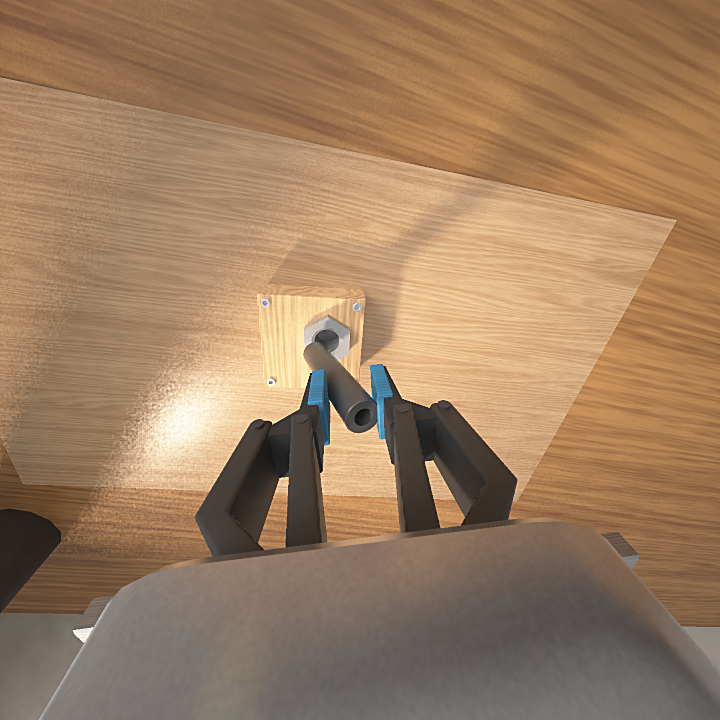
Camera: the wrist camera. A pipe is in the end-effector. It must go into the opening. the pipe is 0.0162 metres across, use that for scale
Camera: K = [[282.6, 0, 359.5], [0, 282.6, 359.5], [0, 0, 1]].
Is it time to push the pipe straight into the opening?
Not yet. Tilt the pipe's rear end 17.3 deg left and 6.1 deg to the far side, pivoting on its leading end. Shift the pipe 7.0 mm right and 4.2 mm to the near side. Then slide it straight in.
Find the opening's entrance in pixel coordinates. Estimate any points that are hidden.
[327, 342]
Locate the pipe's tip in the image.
[315, 353]
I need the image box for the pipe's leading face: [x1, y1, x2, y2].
[303, 341, 327, 365]
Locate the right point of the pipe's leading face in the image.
[327, 353]
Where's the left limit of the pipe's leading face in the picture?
[303, 353]
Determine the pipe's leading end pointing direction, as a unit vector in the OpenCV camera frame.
[-0.39, -0.35, 0.85]
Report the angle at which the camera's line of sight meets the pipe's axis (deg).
24.6 deg
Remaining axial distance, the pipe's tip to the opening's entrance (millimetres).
11.5 mm
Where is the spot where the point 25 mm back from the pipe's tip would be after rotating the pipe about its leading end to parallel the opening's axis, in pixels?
[312, 371]
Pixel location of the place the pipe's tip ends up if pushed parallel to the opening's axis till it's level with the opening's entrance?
[316, 346]
